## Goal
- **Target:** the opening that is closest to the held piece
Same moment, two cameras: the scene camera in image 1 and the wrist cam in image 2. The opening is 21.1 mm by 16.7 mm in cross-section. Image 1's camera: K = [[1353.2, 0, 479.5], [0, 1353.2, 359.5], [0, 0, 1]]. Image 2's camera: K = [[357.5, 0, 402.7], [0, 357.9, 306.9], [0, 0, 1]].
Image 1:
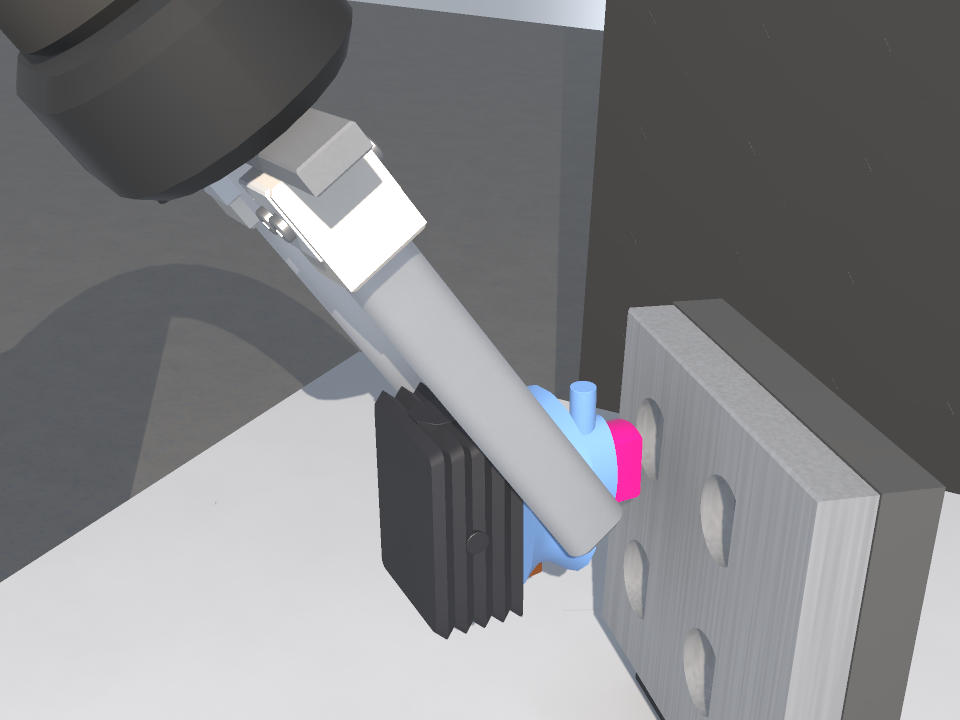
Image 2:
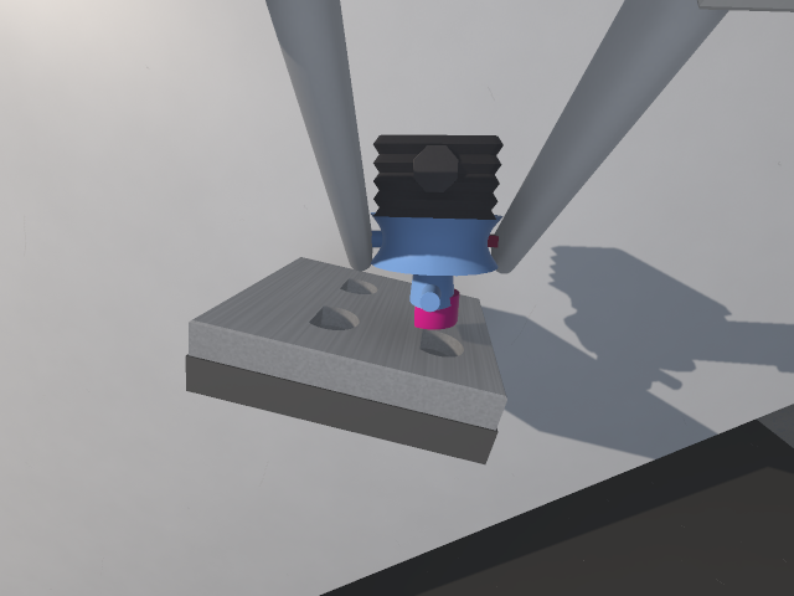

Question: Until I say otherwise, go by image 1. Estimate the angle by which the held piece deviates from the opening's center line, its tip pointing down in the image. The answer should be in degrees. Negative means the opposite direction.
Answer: -8
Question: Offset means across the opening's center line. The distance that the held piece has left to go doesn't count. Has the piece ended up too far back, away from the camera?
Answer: No
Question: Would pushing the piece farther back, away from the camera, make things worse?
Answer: No
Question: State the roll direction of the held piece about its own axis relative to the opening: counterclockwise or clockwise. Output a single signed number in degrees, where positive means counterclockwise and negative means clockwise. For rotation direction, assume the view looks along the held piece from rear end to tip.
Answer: -1
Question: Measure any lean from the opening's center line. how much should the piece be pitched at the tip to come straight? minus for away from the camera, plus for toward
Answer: +8°
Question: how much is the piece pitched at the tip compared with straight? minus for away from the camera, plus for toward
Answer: -8°
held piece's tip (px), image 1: (629, 456)
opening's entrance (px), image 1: (651, 439)
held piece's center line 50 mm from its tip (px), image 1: (447, 505)
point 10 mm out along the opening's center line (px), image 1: (614, 442)
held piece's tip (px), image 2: (430, 320)
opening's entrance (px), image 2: (437, 342)
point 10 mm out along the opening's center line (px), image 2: (443, 319)
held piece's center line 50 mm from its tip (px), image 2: (437, 181)
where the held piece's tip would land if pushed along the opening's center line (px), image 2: (426, 337)
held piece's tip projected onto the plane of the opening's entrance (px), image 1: (657, 454)
